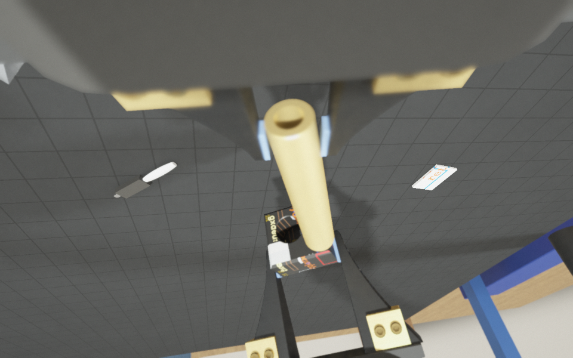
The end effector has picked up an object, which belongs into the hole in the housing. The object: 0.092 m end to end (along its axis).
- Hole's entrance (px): (288, 229)
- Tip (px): (319, 237)
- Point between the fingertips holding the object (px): (295, 151)
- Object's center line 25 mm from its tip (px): (313, 216)
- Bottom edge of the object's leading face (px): (319, 251)
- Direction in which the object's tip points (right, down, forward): [0.18, 0.52, 0.84]
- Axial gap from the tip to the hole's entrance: 7.7 mm
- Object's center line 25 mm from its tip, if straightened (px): (305, 219)
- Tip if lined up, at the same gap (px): (284, 224)
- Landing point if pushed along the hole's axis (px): (322, 241)

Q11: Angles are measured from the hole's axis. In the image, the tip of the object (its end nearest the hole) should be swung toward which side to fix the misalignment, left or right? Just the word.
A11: right

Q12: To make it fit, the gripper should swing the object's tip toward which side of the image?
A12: Right

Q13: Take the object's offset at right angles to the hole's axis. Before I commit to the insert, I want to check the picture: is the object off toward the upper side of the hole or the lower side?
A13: It's off toward the lower side in the picture.

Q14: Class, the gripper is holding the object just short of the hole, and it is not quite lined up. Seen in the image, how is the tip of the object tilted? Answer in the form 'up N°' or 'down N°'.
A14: down 2°
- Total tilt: 9 deg
